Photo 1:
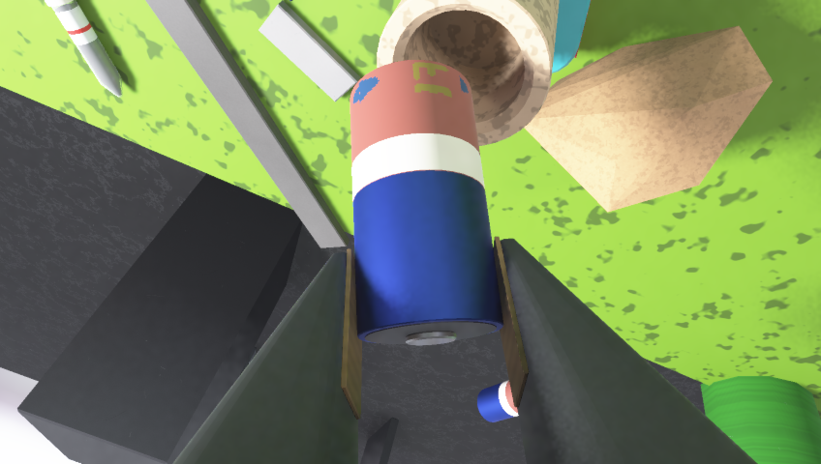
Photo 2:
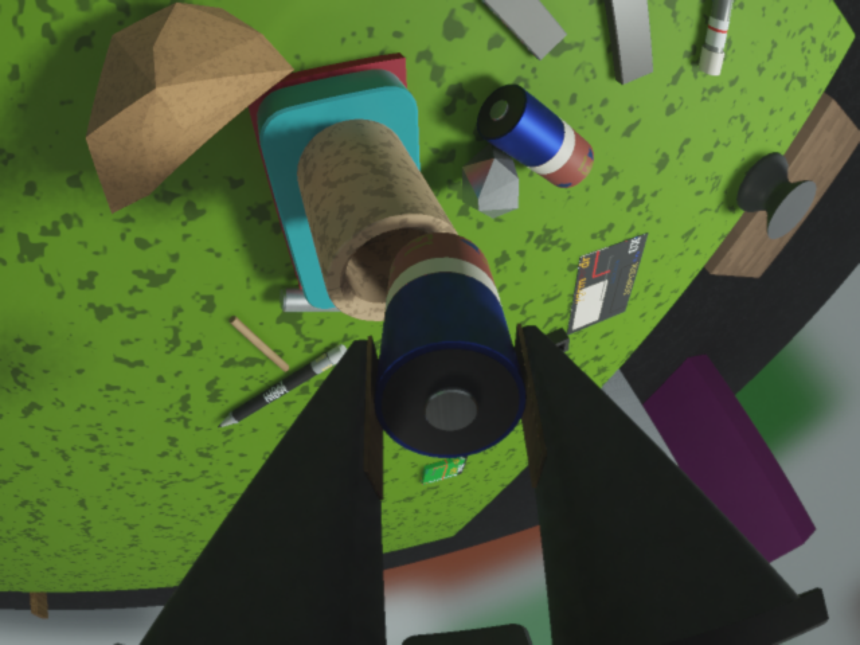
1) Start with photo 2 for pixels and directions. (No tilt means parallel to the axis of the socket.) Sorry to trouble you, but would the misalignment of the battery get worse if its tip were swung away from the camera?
Yes
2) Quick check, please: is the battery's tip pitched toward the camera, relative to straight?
No
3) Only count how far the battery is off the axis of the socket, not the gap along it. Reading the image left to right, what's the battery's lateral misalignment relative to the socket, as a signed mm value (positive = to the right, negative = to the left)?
+9.6 mm
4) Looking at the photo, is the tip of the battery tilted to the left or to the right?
To the right.
